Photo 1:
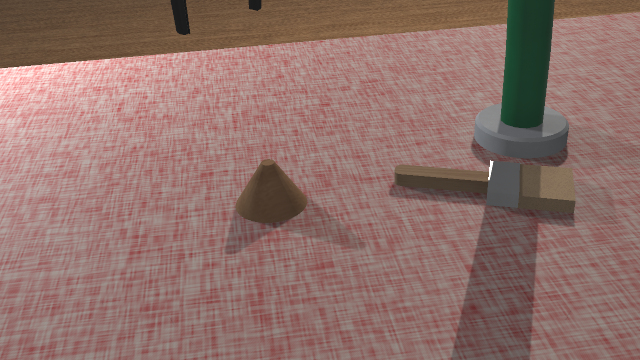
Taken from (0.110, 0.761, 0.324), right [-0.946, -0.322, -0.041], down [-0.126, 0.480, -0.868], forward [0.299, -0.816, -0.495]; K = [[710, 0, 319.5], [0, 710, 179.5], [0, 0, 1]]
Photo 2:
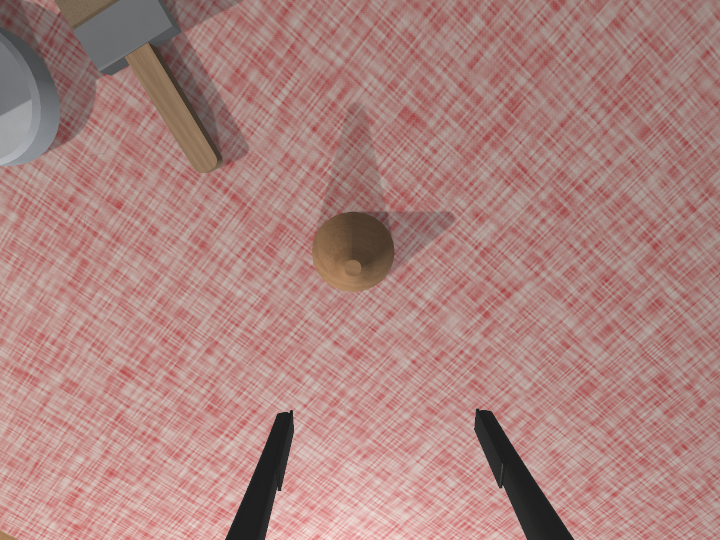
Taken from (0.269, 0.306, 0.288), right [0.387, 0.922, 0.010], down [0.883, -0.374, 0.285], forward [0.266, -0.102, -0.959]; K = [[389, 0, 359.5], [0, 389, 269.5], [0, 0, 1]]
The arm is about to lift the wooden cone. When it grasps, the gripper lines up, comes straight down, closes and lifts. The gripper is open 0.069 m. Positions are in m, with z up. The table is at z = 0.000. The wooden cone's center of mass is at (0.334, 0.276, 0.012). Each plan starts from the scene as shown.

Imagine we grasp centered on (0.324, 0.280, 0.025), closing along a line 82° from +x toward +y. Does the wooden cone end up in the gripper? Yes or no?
No

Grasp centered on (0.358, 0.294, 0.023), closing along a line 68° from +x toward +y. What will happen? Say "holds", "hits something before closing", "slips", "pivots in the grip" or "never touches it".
hits something before closing
